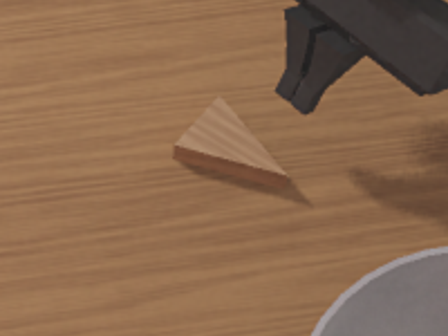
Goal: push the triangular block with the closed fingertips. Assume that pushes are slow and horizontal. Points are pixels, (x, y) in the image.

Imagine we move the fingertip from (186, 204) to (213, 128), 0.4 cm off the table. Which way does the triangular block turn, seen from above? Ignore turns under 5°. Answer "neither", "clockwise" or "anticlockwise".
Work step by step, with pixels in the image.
In the image, it goes mostly up.
The center of mass is at (225, 145).
The push's line passes left of the center of mass.
Pushing up, left of the center of mass, turns it clockwise.
Answer: clockwise
